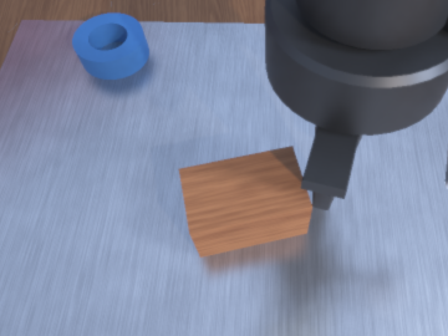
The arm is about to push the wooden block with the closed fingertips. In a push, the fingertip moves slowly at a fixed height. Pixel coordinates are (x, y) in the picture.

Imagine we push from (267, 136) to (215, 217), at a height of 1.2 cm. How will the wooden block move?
It slides, and turns counterclockwise by about 30° (seen from above).
